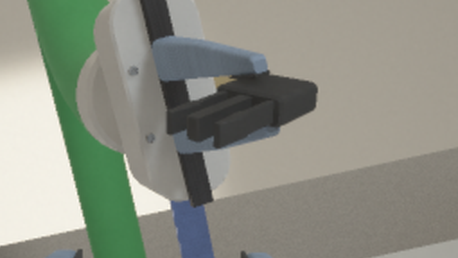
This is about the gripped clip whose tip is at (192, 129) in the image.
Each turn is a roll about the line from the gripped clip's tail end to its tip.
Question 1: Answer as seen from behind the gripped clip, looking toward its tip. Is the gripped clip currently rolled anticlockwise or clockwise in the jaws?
Anticlockwise
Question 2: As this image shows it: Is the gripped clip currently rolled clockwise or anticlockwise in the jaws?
Clockwise
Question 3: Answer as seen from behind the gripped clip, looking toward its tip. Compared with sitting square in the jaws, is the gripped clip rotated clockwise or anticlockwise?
Anticlockwise
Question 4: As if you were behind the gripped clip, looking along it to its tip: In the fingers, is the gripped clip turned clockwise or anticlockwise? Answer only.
Anticlockwise
